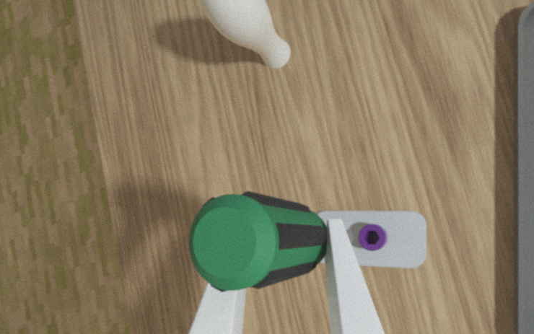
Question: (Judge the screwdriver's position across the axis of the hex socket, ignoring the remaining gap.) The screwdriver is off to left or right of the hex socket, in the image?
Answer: Left
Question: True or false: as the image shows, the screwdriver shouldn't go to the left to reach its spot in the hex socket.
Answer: True
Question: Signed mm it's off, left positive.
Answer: 7 mm
